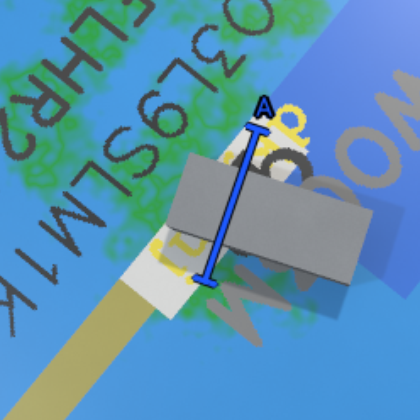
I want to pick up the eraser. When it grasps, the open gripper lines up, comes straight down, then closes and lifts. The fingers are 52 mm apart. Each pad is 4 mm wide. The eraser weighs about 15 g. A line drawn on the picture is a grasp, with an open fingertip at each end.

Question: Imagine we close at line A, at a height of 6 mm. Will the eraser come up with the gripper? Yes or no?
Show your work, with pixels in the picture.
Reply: Open fingertips: (204, 281) and (257, 129)
Way in: clear.
The fingers overlap it by 7 mm from their tips.
Width at the pads: 23 mm
Once gripped, the pads press on it head-on.
Weight: about 15 g
Center of mass: (271, 221), 14 mm horizontally from the middle of where it's gripped
The pads can hold that.
Answer: Yes
